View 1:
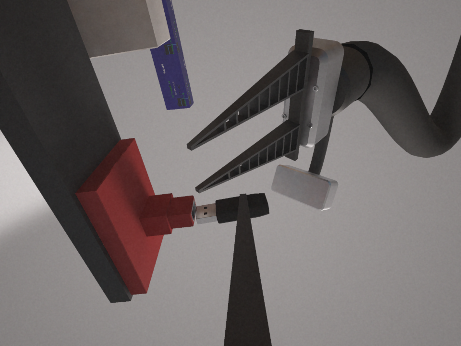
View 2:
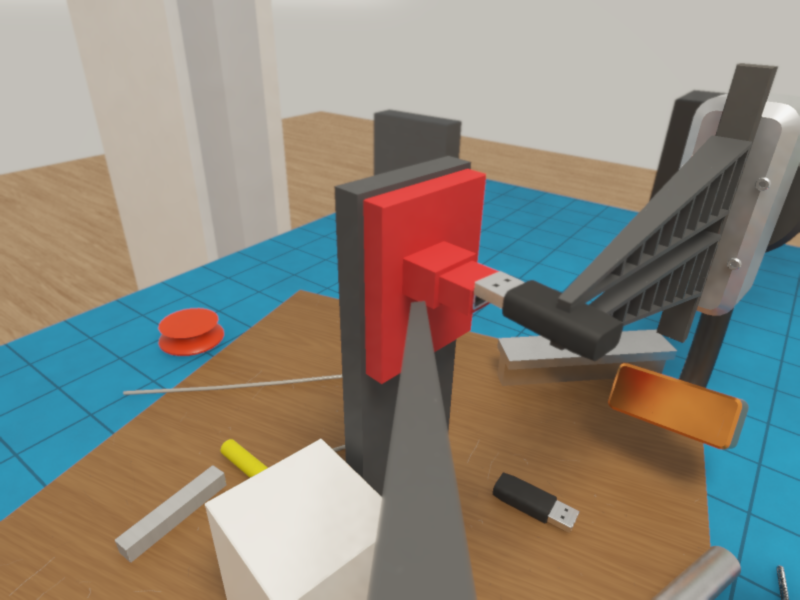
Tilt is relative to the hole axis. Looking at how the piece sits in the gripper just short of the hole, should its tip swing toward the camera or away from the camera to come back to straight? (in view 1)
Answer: Its tip should swing 3° away from the camera.
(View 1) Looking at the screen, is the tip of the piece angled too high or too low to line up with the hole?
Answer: Too low
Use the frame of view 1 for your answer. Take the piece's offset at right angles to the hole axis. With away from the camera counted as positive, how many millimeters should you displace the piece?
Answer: -4.5 mm
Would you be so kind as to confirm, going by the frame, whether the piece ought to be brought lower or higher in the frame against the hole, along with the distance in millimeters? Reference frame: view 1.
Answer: Higher, 3.1 mm
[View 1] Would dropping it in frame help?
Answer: No
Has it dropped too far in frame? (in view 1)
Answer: Yes
